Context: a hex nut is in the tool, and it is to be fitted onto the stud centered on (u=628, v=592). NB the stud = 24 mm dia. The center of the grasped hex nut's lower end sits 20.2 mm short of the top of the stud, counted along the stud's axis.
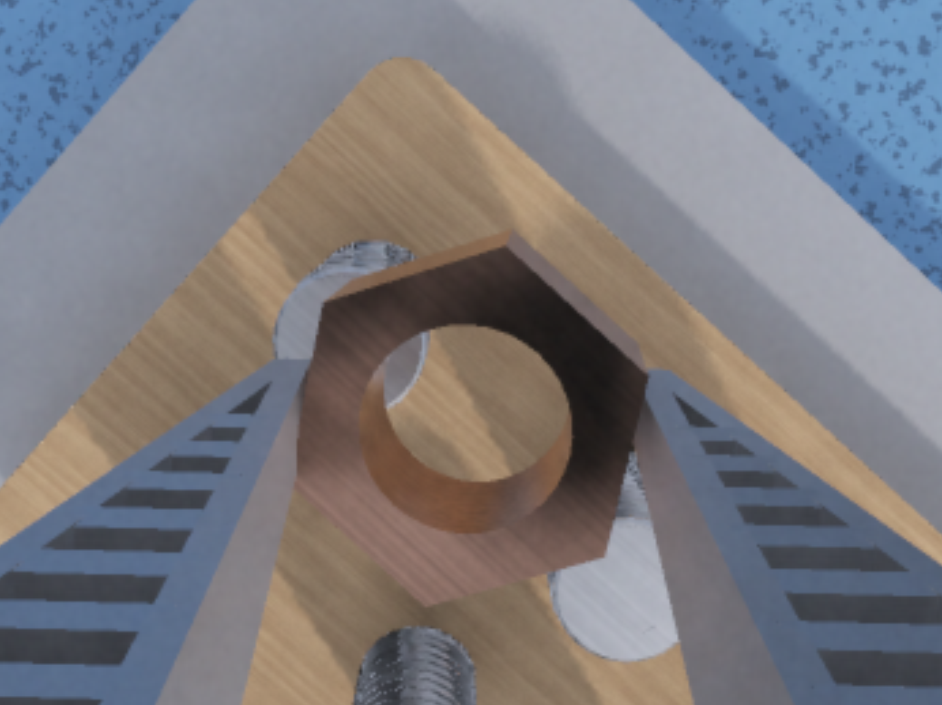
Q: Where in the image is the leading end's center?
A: [476, 390]
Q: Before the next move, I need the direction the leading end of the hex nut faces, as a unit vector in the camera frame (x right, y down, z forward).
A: [0.08, -0.14, 0.99]
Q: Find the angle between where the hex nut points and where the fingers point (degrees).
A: 11
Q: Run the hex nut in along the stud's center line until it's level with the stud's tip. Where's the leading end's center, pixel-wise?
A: [474, 363]
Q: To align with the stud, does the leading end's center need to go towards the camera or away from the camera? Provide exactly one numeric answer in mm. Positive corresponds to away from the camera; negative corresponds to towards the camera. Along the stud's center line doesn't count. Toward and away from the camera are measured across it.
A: +40.5
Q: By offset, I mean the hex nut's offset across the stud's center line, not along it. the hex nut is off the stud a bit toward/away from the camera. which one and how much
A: toward, 40.5 mm
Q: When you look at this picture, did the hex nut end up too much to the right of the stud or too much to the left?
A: left
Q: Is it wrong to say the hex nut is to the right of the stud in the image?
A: Yes
